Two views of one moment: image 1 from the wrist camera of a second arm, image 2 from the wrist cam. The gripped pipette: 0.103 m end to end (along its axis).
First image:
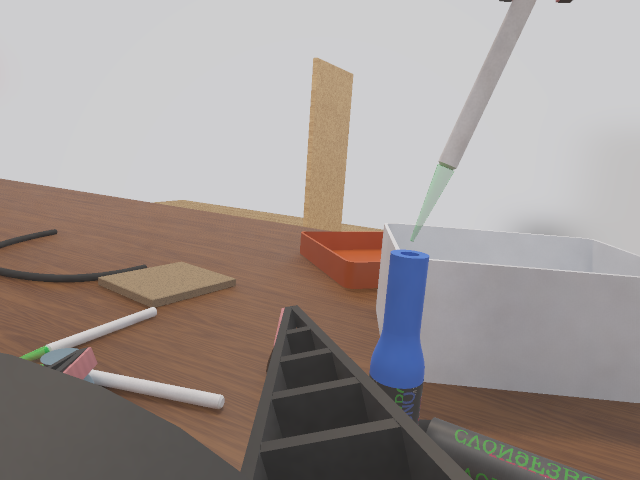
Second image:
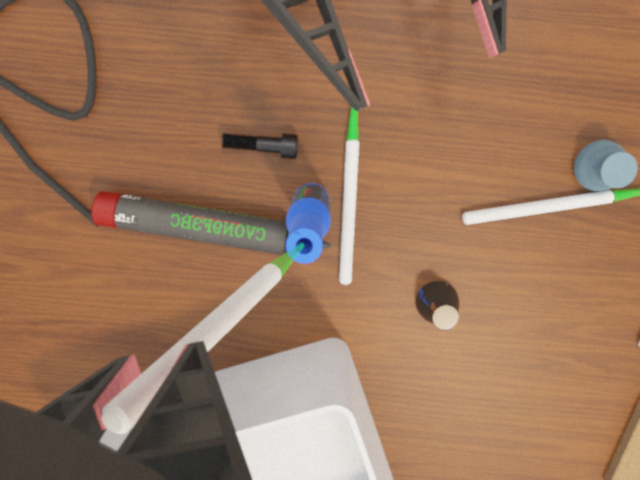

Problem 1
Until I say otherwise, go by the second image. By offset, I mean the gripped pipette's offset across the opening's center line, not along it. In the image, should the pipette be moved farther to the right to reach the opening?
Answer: Yes

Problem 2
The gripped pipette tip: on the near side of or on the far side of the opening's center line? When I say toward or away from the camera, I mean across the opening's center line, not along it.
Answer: near side

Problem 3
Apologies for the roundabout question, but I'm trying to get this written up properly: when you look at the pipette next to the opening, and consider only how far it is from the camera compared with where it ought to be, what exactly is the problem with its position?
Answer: It's too close to the camera

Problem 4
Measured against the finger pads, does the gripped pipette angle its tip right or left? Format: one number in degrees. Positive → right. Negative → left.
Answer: 18.3

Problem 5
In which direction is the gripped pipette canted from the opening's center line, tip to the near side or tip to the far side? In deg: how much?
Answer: near side, 7.7°

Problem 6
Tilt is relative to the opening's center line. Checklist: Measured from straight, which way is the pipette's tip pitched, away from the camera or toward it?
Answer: The tip is pitched 7.7° toward the camera.

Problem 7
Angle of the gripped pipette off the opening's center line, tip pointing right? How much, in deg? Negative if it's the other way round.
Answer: 16.7

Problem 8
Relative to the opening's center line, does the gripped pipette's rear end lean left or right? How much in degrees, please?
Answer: left, 16.7°
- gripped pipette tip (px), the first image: (411, 241)
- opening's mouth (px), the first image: (409, 253)
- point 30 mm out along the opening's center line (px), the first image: (419, 166)
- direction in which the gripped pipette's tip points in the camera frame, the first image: [-0.38, 0.90, 0.22]
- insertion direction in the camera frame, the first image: [-0.07, 0.98, 0.20]
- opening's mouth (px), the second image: (304, 246)
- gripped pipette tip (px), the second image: (302, 244)
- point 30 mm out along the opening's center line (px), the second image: (300, 271)
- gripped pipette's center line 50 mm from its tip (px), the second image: (239, 303)
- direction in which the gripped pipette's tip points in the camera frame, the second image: [0.31, -0.32, 0.89]
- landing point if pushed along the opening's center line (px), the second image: (303, 241)
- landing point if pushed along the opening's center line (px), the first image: (410, 255)

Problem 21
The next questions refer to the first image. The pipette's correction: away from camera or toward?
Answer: Away from the camera.

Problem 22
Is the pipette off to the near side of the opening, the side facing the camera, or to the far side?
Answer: near

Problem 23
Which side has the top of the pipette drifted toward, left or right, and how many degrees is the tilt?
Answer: Right, 18.2°

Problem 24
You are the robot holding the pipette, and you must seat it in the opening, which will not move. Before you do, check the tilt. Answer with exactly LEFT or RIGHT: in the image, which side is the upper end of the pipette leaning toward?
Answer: RIGHT
